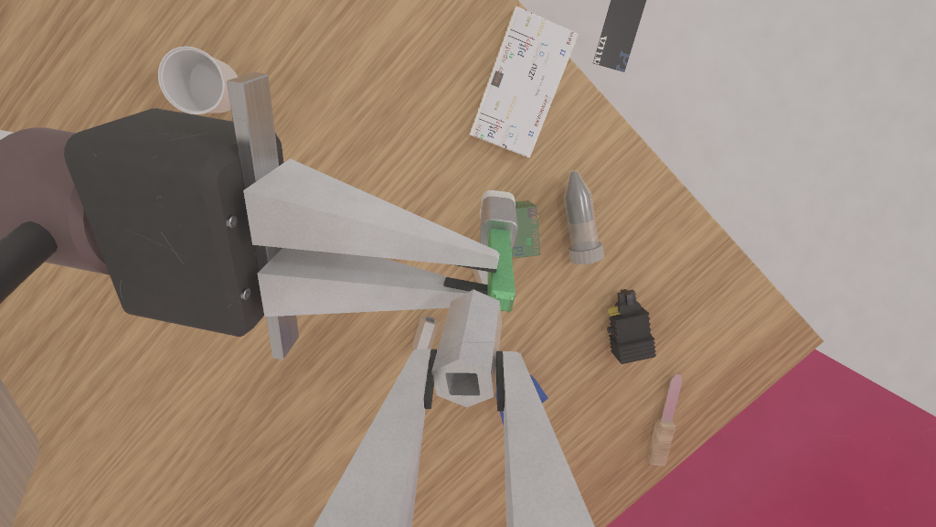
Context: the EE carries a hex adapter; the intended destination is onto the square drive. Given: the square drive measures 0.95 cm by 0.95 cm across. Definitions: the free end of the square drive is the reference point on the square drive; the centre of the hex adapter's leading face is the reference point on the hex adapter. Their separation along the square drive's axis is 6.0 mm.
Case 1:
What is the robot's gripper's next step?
Tilt the hex adapter's tail end 6° right, pivoting on its leading end. Roll it 14° clockwise, as seen from its tail end. Shift the hex adapter 9.5 mm right and 1.2 mm away from the camera. Then guide it straight on.
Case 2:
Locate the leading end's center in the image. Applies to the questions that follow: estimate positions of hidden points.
[476, 311]
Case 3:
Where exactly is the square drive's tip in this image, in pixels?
[501, 304]
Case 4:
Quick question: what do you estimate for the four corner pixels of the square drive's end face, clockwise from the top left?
[493, 295], [513, 297], [509, 313], [490, 311]
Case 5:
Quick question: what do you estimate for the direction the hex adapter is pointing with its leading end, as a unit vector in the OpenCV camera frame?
[0.14, -0.53, 0.83]
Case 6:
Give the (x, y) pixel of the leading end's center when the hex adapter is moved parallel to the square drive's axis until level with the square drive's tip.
[477, 302]
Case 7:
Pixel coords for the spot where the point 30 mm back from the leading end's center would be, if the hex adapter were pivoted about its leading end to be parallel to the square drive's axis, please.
[474, 372]
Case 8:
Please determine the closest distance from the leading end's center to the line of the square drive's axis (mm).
9.6 mm
